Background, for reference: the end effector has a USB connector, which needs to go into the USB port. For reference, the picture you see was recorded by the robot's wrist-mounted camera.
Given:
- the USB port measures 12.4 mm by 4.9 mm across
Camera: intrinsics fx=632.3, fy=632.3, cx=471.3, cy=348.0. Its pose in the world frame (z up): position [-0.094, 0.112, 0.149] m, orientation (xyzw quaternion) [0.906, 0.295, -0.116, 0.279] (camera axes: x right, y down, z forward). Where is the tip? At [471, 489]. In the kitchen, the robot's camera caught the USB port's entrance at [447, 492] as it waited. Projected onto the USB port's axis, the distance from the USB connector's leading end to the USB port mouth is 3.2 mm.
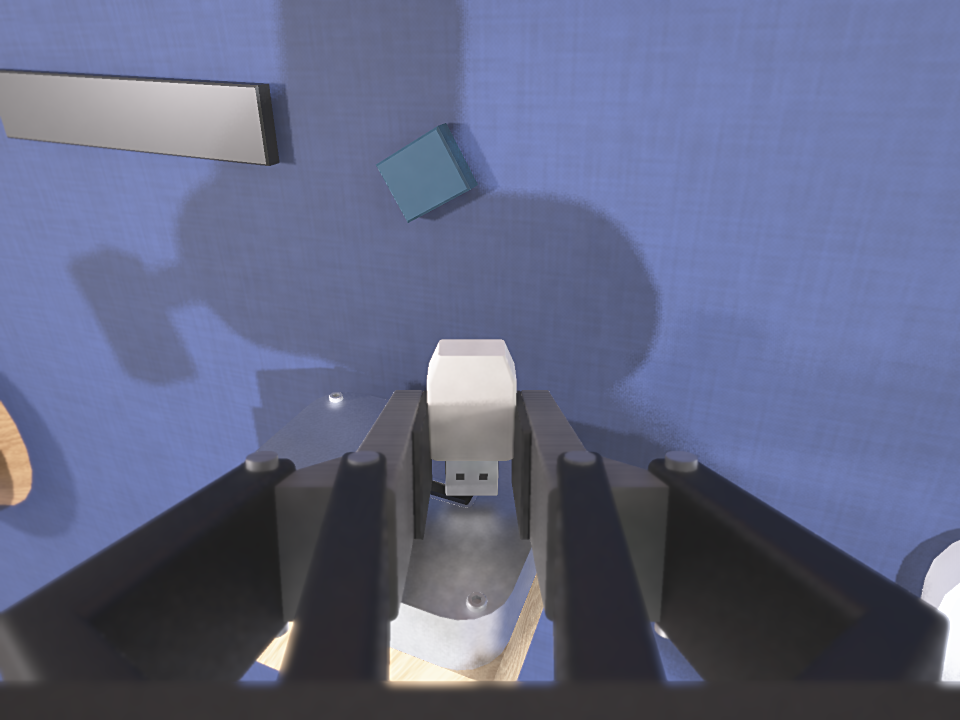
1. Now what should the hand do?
Roll the USB connector 22° clockwise, as seen from its tail end. Shift the USB connector 5.7 mm to the left and 2.8 mm away from the viewer. Then push it straight in.
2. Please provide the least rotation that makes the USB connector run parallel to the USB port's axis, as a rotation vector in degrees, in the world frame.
[0, 0, -1]
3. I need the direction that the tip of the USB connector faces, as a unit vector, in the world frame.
[0.50, -0.86, -0.01]
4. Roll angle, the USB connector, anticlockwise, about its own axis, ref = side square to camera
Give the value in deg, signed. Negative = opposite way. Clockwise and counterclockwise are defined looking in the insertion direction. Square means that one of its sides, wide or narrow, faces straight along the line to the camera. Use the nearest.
0
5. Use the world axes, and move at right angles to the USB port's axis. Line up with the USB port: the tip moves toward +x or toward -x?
-x
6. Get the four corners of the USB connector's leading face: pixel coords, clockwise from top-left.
[446, 483], [497, 483], [497, 496], [445, 496]
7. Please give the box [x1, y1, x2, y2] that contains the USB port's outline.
[419, 479, 475, 505]
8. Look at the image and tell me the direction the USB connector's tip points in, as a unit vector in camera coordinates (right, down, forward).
[0.00, 0.88, 0.48]
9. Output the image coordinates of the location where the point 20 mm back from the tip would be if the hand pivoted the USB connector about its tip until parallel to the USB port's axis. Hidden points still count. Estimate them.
[473, 418]
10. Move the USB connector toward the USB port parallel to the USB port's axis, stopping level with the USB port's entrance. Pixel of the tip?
[471, 500]
